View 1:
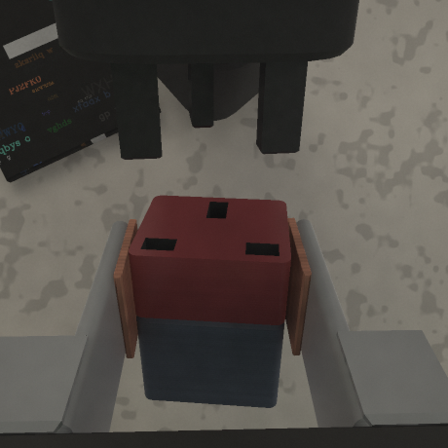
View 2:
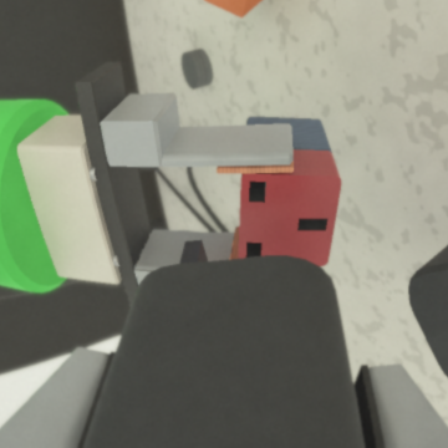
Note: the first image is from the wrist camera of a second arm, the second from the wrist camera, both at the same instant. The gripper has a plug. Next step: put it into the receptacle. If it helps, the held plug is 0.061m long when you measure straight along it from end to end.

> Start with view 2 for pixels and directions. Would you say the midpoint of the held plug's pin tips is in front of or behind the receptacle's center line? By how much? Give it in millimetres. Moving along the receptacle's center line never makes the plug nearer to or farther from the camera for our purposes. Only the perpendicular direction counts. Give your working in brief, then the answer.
View 2: tip at [245, 278], receptacle at [287, 224]
View 1: tip at [205, 134], receptacle at [214, 224]
Let g be the gap along the axis, d the offset away from view 2's camera, and s the offset to the right in view 2
s ≈ -11.6 mm
In view 2 it looks 13.0 mm out along the axis: 0.59 g + 0.8 d + 0.06 s = 13.0
In view 1 it looks 16.3 mm out along the axis: 0.87 g - 0.01 d + 0.49 s = 16.3
Solving: g = 25.3 mm, d = -1.5 mm
Answer: 1.5 mm in front
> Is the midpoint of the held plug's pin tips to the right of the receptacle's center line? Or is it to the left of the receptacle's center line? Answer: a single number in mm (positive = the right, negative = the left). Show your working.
Tip at [245, 278], receptacle at [287, 224]
Gap along the axis ≈ 25.2 mm
Pushed straight in, it lands at [248, 221]
Its miss has a component of 39.3 px to the left
Scale that way ≈ 3.39 px/mm
Offset = 39.3 / 3.39 = 11.6 mm
Answer: -11.6
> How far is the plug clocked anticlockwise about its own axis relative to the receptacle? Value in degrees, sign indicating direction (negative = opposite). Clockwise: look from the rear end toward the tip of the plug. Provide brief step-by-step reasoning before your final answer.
Across its tip, its midline runs from [199, 282] to [291, 273]
Matched to the receptacle, that would run from [198, 275] to [291, 280]
So it's rolled about 12° anticlockwise
Answer: 12
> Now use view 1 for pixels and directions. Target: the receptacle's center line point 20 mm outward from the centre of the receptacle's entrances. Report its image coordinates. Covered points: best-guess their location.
[214, 141]
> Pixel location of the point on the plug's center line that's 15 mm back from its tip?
[203, 45]
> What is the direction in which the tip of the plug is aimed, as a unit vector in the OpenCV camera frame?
[-0.01, 0.86, 0.50]
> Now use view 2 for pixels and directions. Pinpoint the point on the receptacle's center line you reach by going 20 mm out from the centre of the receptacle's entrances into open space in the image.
[291, 268]
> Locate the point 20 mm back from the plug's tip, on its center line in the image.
[241, 340]
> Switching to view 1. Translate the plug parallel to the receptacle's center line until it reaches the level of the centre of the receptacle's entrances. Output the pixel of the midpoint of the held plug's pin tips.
[206, 252]
